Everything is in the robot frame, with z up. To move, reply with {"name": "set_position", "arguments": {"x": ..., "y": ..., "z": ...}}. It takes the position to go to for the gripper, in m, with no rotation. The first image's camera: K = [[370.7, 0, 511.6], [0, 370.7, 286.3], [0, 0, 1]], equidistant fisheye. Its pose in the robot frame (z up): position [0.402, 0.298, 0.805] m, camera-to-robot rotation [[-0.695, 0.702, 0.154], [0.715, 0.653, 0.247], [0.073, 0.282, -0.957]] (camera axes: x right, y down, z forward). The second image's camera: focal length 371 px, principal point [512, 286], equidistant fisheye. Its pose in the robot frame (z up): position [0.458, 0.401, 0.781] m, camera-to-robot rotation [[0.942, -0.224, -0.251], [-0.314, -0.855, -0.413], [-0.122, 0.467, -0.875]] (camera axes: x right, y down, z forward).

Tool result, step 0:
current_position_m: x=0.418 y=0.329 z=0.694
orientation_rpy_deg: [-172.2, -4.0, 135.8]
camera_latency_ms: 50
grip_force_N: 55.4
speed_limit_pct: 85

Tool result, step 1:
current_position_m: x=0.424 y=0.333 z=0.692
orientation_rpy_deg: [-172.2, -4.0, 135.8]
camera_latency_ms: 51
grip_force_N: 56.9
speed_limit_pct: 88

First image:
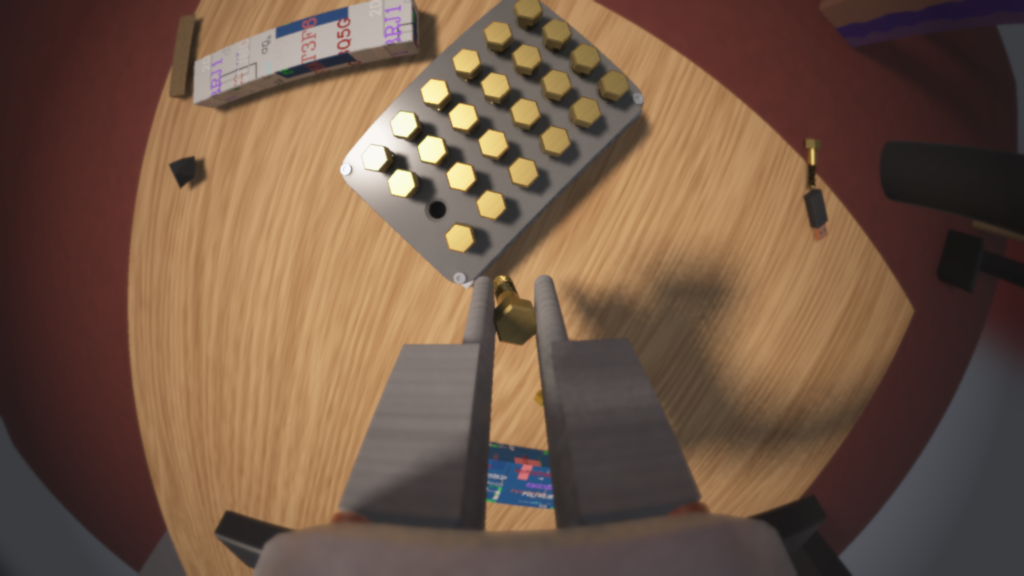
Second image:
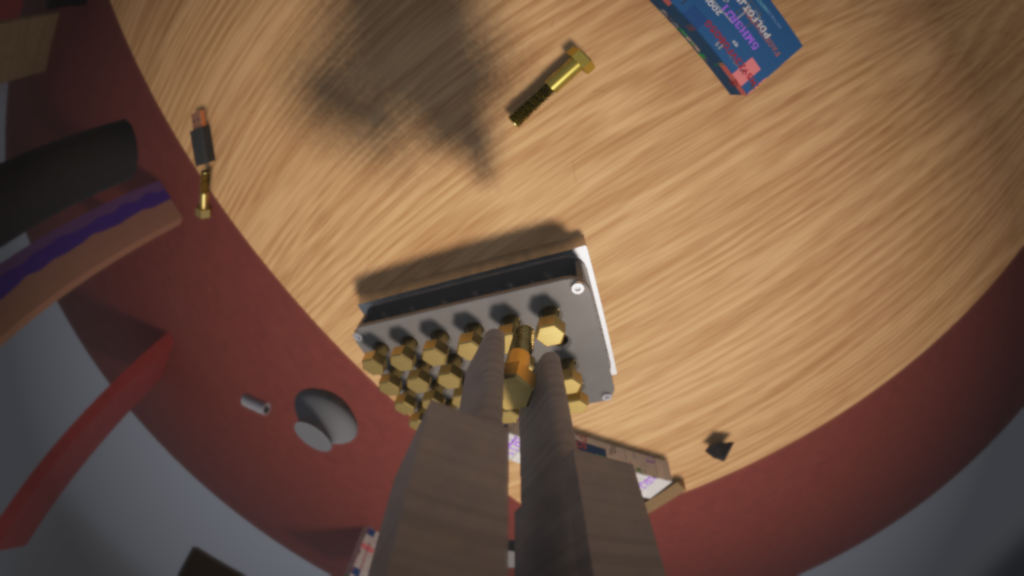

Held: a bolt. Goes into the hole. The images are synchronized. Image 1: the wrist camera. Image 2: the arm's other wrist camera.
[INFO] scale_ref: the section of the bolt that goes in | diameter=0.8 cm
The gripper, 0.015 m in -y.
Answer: {"name": "set_position", "arguments": {"x": 0.424, "y": 0.318, "z": 0.692}}
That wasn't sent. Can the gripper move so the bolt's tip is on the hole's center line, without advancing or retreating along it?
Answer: {"name": "set_position", "arguments": {"x": 0.427, "y": 0.290, "z": 0.688}}
